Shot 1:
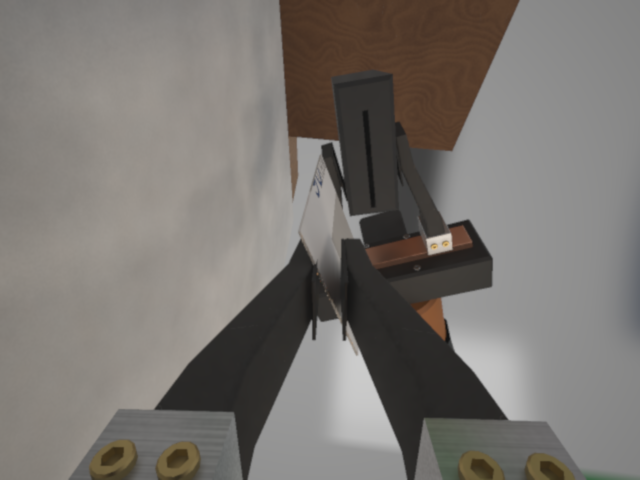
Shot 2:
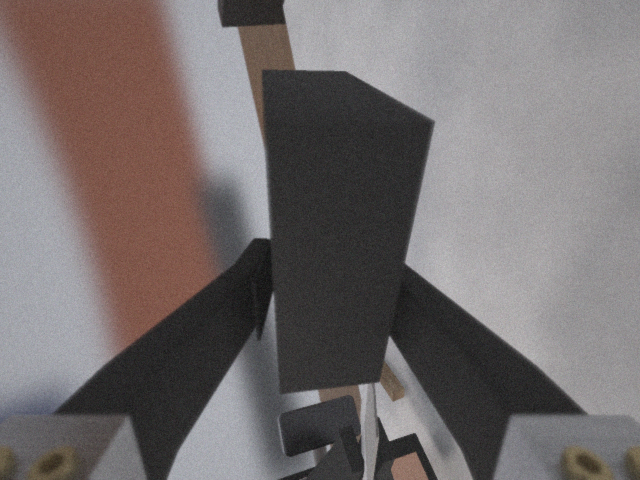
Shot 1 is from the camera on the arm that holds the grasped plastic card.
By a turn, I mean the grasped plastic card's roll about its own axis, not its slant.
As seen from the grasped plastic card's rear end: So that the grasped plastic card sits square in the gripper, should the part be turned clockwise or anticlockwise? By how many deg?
Clockwise, 21 degrees
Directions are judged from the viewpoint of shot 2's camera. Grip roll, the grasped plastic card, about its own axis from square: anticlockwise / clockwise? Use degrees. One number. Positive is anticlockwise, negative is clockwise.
-21
